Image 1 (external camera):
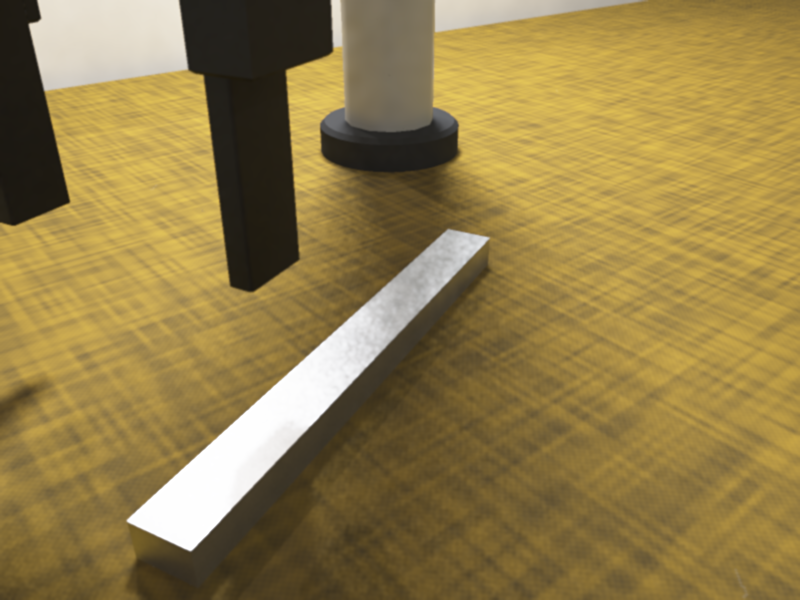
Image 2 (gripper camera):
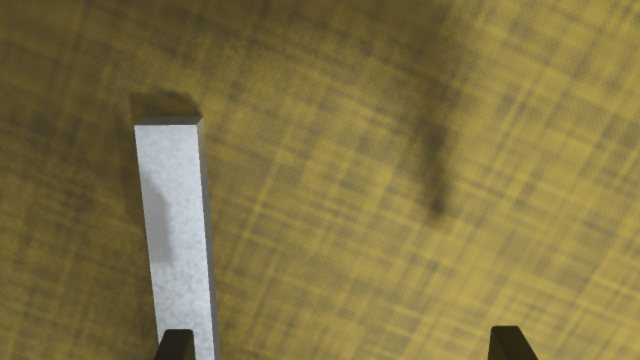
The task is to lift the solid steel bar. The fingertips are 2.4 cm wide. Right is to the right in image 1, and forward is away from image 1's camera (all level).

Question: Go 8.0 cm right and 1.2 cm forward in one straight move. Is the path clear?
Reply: Yes.
